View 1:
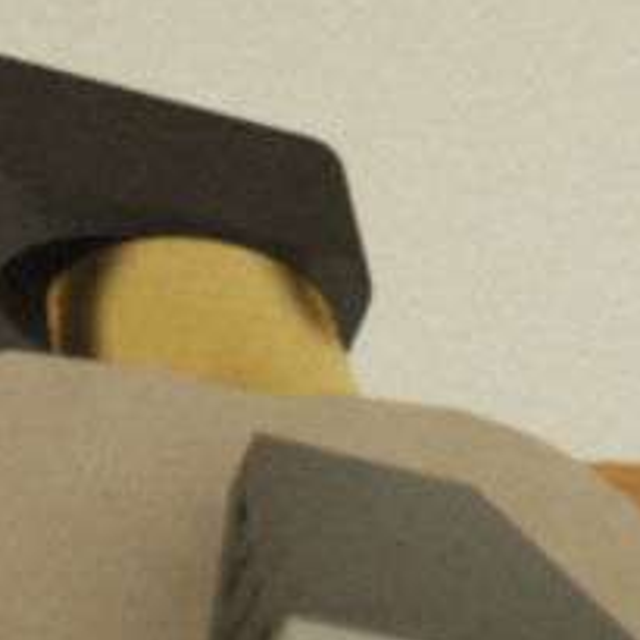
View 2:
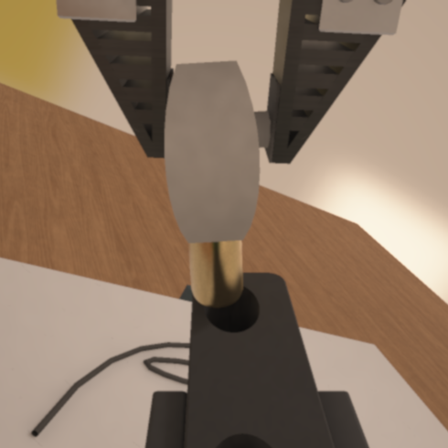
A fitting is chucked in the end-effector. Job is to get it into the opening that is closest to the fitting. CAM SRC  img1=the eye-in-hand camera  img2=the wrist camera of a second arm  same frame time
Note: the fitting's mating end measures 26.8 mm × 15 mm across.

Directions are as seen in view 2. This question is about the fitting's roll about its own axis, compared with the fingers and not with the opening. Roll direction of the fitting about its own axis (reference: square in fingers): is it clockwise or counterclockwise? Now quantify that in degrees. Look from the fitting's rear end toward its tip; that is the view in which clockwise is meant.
0.6° counterclockwise
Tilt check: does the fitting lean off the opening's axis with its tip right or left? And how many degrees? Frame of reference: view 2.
3.4° right
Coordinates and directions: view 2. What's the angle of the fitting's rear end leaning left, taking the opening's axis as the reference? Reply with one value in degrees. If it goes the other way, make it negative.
3.4
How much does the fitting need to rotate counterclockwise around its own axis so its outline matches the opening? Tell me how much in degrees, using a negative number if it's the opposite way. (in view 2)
-1.1
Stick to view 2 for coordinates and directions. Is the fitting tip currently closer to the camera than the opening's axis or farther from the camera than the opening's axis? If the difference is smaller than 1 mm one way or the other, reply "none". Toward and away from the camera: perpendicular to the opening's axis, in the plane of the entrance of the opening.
farther
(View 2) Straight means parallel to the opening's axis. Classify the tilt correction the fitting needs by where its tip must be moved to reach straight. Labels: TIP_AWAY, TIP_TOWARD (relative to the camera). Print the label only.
TIP_AWAY
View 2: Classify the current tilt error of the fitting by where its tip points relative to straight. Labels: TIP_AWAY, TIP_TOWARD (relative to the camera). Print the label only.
TIP_TOWARD
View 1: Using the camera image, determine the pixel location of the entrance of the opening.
(140, 310)
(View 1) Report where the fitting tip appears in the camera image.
(192, 306)
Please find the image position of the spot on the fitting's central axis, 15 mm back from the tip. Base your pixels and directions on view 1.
(217, 404)
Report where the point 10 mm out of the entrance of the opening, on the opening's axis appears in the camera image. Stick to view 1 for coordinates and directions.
(141, 375)
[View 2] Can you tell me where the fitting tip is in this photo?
(217, 288)
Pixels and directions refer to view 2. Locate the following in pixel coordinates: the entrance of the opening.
(231, 305)
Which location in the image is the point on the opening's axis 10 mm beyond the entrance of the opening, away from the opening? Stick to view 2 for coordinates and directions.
(232, 274)
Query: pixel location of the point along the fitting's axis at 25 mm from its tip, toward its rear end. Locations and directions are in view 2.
(212, 205)
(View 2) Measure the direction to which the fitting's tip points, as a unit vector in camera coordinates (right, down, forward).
[0.06, 0.95, 0.32]
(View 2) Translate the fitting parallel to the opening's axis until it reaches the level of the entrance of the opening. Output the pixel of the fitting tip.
(217, 299)
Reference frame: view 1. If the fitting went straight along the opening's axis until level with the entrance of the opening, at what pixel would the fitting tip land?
(191, 284)
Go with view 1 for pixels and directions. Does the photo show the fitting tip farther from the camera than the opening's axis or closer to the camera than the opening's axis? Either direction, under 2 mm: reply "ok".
closer
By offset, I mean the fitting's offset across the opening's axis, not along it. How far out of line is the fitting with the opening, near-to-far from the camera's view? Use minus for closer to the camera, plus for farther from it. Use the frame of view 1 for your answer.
-3 mm
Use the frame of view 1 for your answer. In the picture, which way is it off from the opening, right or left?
right
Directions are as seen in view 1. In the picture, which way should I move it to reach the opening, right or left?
left
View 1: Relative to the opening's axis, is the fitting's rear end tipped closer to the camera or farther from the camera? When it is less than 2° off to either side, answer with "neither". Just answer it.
neither
